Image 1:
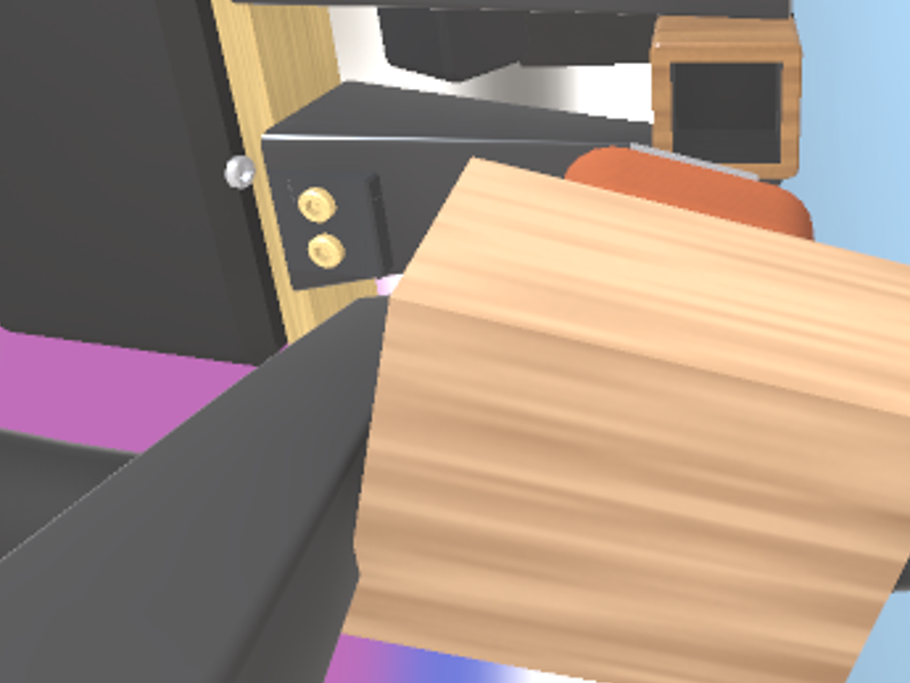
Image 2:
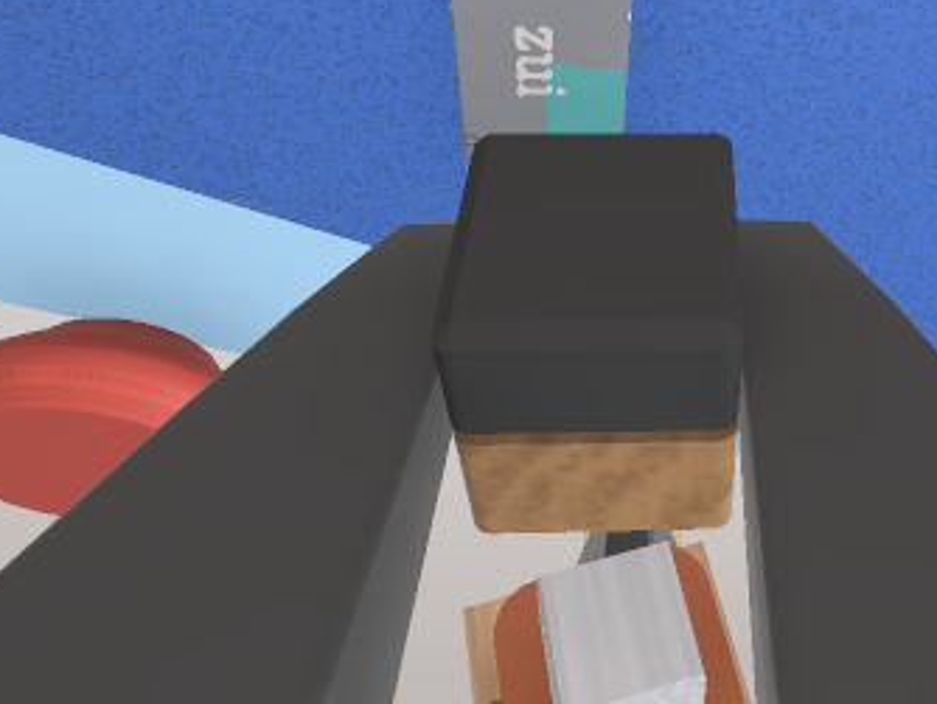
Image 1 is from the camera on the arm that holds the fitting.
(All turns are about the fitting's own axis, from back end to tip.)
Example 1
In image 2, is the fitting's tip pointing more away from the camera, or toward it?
Toward
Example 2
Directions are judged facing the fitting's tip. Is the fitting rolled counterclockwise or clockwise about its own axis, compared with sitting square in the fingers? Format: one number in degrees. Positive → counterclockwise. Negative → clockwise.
15
